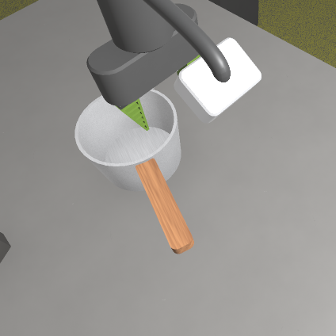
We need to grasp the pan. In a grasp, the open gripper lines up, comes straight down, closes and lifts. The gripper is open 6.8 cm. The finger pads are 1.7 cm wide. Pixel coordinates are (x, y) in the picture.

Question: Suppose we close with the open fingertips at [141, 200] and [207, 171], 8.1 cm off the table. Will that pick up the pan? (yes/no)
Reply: no
